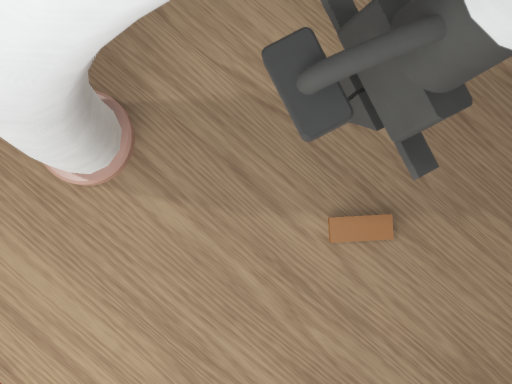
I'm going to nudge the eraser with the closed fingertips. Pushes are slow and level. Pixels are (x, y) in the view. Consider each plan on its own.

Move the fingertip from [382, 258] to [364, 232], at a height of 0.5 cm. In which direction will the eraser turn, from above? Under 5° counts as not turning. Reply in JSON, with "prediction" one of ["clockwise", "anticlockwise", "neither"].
{"prediction": "anticlockwise"}

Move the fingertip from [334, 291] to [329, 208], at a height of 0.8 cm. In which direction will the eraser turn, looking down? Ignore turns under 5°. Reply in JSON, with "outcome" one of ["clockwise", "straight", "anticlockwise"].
{"outcome": "clockwise"}

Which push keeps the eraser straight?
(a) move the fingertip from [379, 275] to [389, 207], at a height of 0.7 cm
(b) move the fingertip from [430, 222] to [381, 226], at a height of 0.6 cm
(b)

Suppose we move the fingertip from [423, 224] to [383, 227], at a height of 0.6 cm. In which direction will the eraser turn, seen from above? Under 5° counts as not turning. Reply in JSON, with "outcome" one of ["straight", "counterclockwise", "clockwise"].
{"outcome": "straight"}

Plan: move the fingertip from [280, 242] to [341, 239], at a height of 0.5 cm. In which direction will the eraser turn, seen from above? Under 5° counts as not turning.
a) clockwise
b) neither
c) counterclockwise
c

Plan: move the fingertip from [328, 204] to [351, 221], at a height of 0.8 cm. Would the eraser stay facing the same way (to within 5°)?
No

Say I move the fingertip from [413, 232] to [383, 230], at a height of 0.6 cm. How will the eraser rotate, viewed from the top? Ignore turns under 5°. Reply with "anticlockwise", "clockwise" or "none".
none

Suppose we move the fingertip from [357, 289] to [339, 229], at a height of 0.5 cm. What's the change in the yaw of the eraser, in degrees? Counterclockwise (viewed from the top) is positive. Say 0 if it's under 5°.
-41

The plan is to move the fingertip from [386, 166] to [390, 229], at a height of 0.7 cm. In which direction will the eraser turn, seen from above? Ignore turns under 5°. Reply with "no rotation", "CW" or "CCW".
CW

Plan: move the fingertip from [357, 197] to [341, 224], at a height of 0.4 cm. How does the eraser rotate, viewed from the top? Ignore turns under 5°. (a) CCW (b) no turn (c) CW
a

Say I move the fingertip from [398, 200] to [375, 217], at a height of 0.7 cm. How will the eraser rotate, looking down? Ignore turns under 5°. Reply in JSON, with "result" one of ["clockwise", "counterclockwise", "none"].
{"result": "clockwise"}

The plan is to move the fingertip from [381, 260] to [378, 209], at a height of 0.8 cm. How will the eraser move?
It slides, and turns counterclockwise by about 55° (seen from above).
